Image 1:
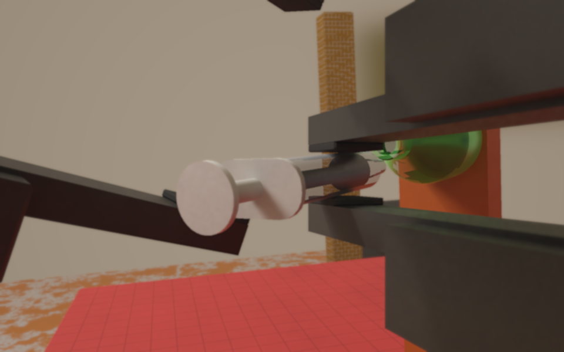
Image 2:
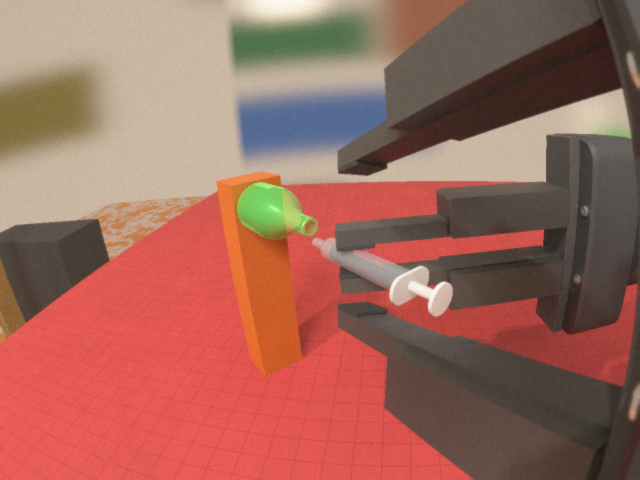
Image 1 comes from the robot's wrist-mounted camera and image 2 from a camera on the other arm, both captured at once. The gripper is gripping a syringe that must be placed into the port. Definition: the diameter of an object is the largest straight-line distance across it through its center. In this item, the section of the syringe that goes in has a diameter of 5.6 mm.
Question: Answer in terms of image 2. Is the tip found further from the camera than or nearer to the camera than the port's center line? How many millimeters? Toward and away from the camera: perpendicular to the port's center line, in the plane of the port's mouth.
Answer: 3 mm further
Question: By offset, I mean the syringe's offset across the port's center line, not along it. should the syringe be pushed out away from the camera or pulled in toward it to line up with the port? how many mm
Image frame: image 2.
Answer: pulled in toward the camera, 3 mm
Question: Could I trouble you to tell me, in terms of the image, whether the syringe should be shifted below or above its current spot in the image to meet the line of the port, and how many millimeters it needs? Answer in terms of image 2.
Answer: Above, 6 mm
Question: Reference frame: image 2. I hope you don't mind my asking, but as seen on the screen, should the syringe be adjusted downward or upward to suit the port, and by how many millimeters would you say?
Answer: Upward, 6 mm
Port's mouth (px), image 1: (385, 143)
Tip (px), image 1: (379, 166)
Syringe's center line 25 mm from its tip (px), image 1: (343, 173)
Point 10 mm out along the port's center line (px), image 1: (372, 144)
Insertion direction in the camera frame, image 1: [0.54, -0.08, 0.84]
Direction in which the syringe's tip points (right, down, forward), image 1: [0.54, -0.08, 0.84]
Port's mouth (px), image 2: (310, 227)
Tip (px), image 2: (315, 242)
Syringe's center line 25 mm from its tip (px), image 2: (346, 256)
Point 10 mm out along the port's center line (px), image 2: (321, 232)
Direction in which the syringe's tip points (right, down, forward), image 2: [-0.58, -0.26, 0.77]
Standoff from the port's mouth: 4 mm
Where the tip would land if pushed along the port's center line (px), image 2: (311, 239)
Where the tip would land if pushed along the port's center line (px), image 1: (384, 165)
